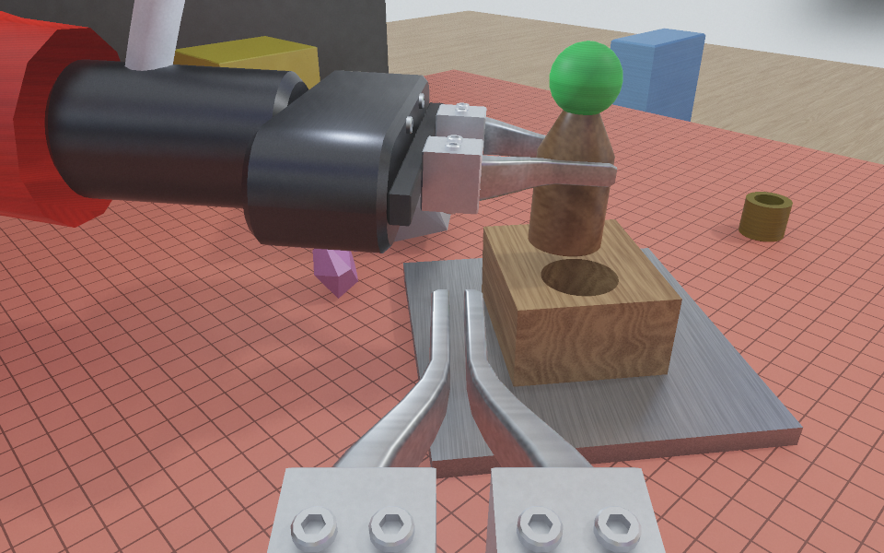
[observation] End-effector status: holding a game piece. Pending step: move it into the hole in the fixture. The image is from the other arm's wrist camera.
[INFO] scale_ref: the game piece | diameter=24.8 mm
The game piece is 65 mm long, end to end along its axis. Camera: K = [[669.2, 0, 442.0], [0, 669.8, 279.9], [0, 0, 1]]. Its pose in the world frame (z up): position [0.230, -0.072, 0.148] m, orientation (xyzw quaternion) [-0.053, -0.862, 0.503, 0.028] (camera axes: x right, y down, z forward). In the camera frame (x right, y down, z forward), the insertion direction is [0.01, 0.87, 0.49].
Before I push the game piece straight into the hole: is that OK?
Not yet. Tilt the game piece's upper end 2.0 degrees to the left and 3.1 degrees toward the viewer, pivoting on its leading end. Shift the game piece 6.3 mm to the right and 6.4 mm toward the viewer. Then push it straight in.
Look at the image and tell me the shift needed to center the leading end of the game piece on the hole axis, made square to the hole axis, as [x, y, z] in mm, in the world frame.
[-3.9, 8.1, 0.0]
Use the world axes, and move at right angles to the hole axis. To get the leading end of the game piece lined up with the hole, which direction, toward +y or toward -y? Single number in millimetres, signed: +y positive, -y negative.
8.1
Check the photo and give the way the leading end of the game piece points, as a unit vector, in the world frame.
[0.05, 0.04, -1.00]
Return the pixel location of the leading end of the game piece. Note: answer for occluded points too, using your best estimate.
(563, 242)
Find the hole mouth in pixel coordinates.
(579, 276)
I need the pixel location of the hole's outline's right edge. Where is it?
(618, 280)
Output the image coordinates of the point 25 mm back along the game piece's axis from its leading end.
(573, 171)
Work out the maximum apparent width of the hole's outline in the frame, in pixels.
78
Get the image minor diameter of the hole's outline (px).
37
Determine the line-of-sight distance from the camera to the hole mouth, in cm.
23.2 cm
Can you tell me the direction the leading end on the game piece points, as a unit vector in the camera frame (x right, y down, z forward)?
[-0.04, 0.89, 0.45]
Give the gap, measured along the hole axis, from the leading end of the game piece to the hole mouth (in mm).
9.4
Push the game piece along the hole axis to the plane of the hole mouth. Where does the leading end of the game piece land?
(561, 266)
